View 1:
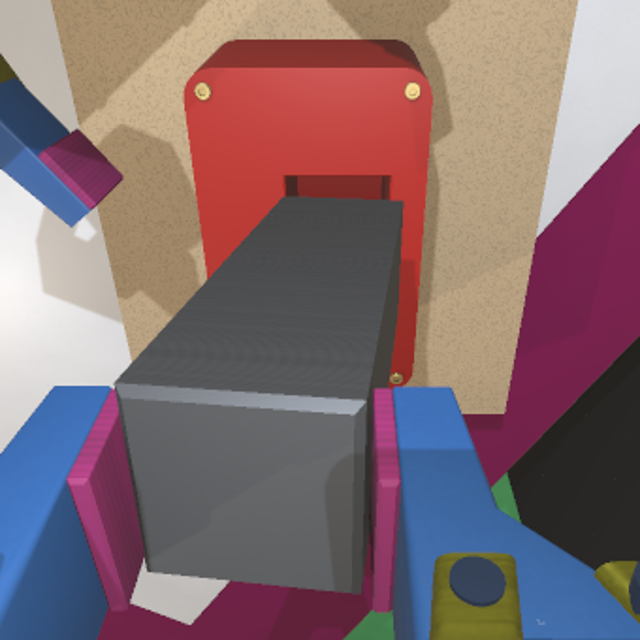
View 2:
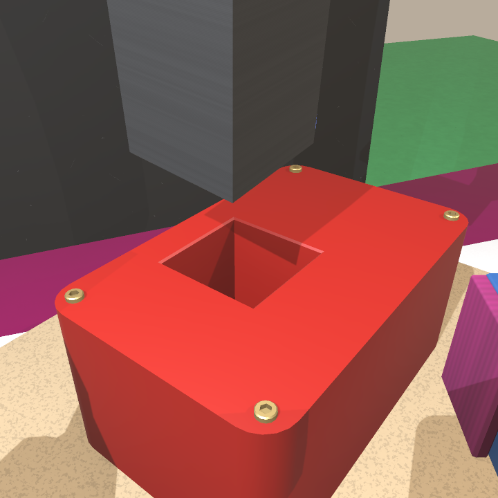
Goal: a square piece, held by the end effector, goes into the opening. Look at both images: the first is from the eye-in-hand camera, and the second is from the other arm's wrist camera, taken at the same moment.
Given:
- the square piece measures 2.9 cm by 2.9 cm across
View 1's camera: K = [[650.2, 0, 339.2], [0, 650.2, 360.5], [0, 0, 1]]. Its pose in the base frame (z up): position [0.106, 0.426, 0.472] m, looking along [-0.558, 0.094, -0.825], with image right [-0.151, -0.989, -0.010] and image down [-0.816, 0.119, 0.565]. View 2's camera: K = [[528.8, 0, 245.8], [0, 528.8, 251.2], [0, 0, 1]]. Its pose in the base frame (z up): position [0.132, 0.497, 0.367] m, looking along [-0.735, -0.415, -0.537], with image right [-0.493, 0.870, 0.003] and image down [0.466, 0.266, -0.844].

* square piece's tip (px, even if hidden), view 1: [343, 255]
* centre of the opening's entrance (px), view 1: [338, 226]
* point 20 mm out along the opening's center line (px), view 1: [337, 255]
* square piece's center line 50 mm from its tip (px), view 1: [308, 339]
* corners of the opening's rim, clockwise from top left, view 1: [285, 176], [390, 176], [386, 271], [290, 271]
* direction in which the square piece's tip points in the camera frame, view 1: [0.13, -0.45, 0.88]
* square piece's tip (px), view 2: [223, 152]
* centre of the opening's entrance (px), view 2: [242, 256]
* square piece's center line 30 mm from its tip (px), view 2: [221, 12]
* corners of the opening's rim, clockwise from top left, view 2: [161, 262], [234, 218], [321, 251], [253, 306]
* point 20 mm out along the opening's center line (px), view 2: [242, 186]
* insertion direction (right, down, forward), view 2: [0.00, 0.84, 0.54]
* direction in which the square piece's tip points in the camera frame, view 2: [-0.02, 0.74, 0.68]
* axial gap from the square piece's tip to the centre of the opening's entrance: 29.7 mm
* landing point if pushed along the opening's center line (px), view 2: [225, 262]
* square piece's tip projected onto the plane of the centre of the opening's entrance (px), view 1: [343, 210]

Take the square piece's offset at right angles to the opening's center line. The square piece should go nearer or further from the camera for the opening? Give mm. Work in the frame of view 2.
Further, 2.6 mm.

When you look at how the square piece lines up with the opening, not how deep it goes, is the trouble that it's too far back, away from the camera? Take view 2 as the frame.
No

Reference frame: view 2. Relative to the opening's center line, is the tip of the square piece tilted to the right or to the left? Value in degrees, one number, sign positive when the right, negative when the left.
-1

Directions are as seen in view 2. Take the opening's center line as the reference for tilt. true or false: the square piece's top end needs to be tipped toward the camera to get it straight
false

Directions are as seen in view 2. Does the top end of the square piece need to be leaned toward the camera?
No

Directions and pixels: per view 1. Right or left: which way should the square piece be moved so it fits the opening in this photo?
left

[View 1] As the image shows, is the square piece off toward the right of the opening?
Yes
